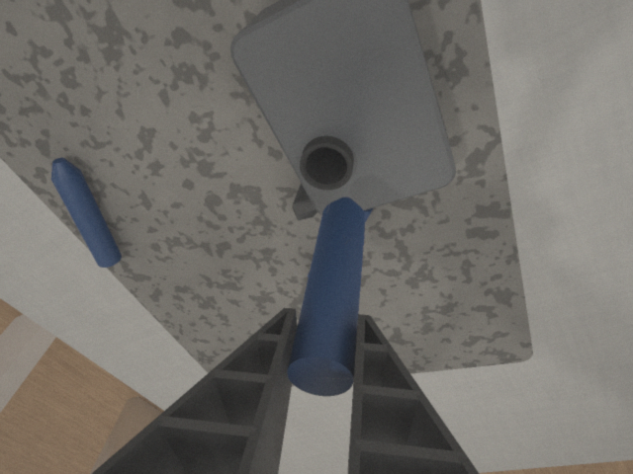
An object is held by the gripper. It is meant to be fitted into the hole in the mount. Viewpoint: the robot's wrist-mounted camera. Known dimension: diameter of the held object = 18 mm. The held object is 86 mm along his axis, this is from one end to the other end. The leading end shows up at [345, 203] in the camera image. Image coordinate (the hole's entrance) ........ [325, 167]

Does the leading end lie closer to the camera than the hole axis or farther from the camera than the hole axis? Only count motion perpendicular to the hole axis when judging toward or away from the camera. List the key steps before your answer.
Leading end at [345, 203], hole at [325, 167]
Gap along the axis ≈ 17.7 mm
Pushed straight in, it lands at [348, 181]
Its miss has a component of 10.4 px farther from the camera
Scale that way ≈ 1.86 px/mm
Offset = 10.4 / 1.86 = 5.6 mm
Answer: farther
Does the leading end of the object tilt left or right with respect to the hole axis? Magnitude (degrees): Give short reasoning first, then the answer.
Leading end at [345, 203]
50 mm back along its center line: [333, 284]
If it were straight, that would be at [335, 288]
The difference has a component of 2.2 px left
At about 2.96 px/mm, that's 2.2 / 2.96 = 0.7 mm
Its tail end leans asin(0.7 / 50) = 1° that way, so its leading end points right
Answer: right, 1 deg
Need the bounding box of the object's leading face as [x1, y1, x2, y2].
[337, 196, 354, 210]
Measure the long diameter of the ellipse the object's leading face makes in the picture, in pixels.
17 px
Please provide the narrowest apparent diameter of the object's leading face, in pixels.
14 px
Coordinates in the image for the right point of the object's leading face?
[354, 205]
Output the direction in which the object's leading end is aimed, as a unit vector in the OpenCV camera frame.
[0.14, -0.61, 0.78]
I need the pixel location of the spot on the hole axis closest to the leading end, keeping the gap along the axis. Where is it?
[321, 189]
